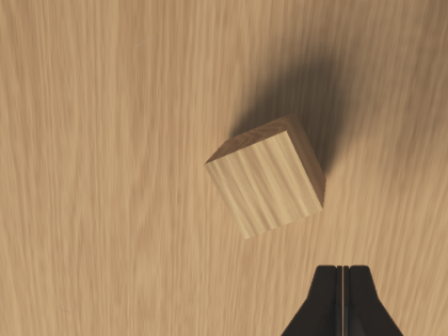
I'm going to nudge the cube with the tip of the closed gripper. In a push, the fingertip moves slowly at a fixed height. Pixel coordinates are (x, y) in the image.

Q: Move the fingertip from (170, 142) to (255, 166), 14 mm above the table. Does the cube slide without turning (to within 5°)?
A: No.
